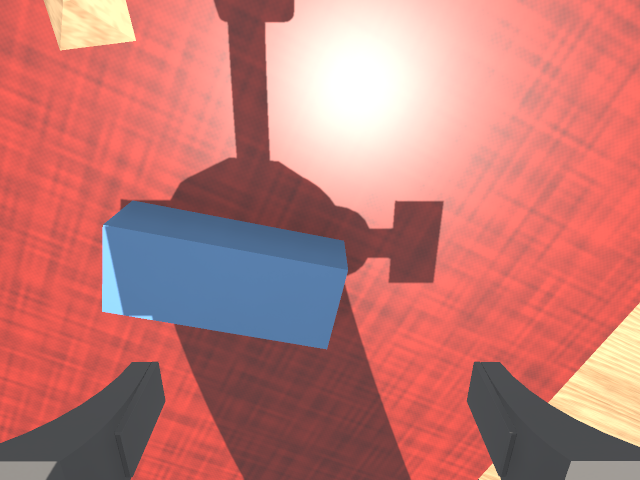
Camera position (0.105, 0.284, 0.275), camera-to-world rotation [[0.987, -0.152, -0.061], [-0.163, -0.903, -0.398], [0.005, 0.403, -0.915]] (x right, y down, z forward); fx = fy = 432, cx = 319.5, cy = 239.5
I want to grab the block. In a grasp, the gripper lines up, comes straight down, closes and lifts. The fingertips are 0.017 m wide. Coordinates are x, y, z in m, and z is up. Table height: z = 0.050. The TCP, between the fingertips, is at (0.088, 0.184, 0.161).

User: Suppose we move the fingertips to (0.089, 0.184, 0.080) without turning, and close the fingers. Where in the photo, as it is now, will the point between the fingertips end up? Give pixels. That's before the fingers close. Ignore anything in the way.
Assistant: (318, 269)

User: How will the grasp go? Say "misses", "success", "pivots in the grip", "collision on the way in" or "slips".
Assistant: collision on the way in
